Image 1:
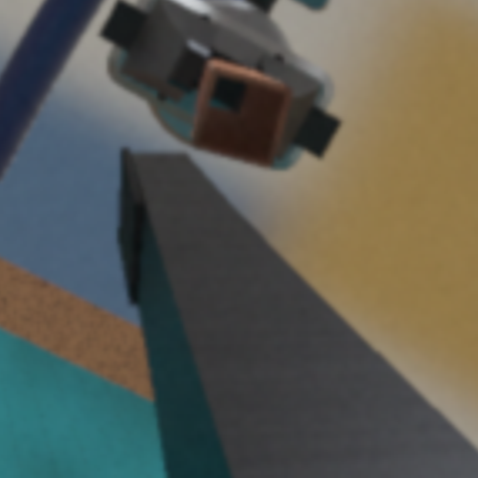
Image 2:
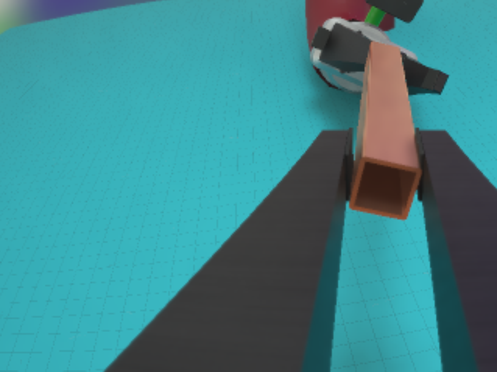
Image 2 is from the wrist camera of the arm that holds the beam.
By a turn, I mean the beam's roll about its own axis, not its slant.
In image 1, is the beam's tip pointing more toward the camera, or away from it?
Toward

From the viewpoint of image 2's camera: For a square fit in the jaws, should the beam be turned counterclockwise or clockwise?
Counterclockwise
